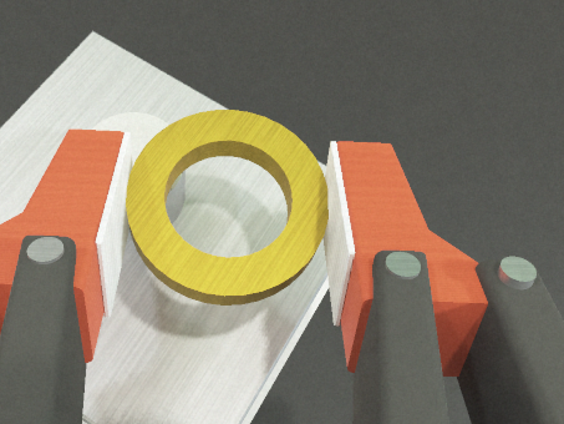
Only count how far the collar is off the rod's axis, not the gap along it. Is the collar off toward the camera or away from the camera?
toward the camera

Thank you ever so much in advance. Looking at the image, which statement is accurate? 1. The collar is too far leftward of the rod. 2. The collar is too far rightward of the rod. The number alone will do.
2

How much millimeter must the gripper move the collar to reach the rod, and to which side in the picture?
17.1 mm to the left

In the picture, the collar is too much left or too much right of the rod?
Too much right
